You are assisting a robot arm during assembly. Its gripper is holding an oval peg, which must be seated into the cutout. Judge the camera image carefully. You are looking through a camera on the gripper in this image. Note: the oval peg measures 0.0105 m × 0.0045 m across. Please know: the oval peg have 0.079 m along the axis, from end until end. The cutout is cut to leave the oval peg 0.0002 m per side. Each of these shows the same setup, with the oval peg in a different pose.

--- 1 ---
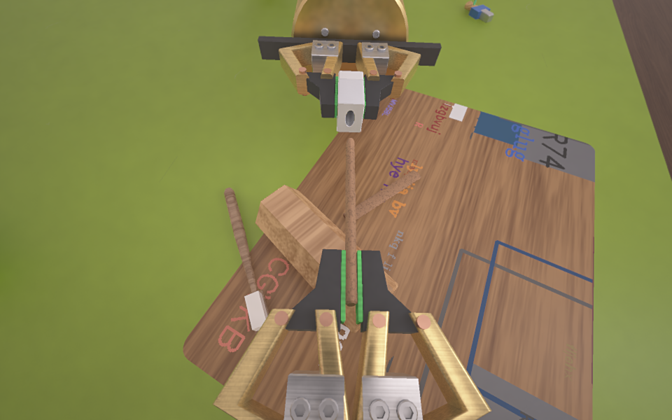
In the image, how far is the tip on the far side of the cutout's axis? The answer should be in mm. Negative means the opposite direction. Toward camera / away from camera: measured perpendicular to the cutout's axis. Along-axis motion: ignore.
0.0
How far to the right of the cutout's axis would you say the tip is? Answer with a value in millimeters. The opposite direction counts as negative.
0.0
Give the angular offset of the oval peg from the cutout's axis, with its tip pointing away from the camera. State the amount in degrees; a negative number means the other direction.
0
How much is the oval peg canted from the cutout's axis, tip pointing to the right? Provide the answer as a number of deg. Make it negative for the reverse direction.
0
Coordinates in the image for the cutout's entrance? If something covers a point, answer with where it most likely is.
[349, 118]

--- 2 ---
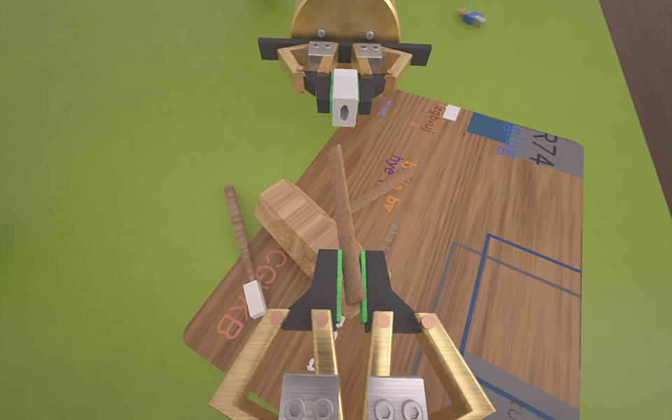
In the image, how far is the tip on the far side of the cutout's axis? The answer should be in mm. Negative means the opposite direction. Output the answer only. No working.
1.0
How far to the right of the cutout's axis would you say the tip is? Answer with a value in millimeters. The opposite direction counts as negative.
-5.1
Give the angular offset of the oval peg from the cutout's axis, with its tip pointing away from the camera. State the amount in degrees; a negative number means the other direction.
3
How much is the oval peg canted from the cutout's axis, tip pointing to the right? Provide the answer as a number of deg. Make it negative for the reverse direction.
-7
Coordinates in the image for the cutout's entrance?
[344, 113]

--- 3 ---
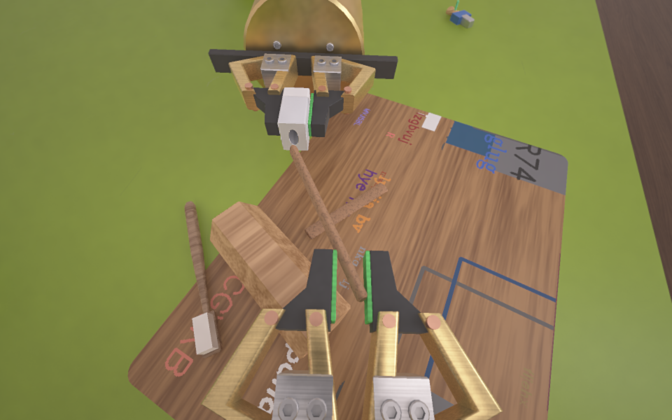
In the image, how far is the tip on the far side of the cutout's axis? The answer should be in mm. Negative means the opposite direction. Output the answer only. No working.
-1.8
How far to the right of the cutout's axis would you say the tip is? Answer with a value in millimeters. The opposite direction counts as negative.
1.0
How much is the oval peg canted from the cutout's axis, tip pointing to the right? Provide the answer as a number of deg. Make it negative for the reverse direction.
-24
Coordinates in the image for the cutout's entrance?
[293, 137]

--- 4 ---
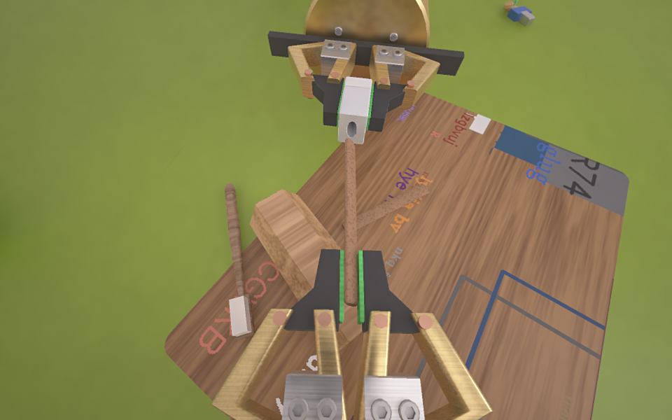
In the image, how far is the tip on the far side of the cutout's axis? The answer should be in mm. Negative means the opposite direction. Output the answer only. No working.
3.8
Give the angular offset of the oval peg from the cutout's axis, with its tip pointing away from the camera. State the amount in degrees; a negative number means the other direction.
2
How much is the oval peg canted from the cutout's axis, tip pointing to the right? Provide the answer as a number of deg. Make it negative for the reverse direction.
-7
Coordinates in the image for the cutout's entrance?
[351, 130]
